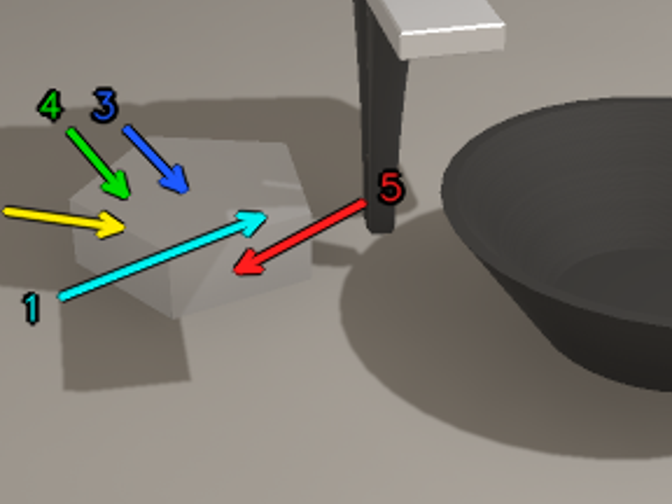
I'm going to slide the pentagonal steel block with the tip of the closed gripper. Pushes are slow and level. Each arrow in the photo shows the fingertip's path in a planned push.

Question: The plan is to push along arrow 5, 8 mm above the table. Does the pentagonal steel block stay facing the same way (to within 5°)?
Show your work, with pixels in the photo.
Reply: The push goes from (362, 203) to (238, 269).
In the photo, it goes mostly left.
The center of mass is at (197, 218). Projected to the push's height, it's at (198, 224).
The push's line passes below the center of mass.
Pushing left, below the center of mass, turns it clockwise.
Answer: No
